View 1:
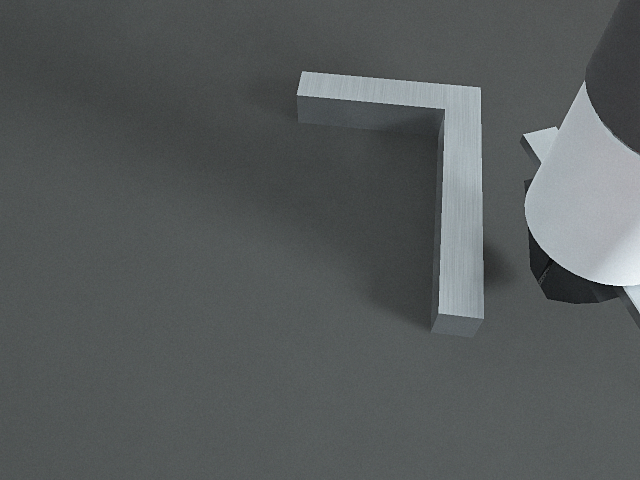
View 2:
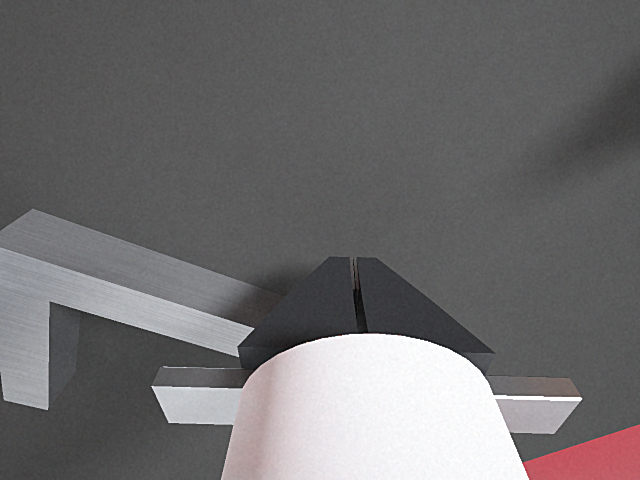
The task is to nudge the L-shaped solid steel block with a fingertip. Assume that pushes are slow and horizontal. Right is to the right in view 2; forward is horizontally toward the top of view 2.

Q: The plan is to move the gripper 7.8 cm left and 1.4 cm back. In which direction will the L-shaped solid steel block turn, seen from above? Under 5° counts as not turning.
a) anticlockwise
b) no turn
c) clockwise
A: b
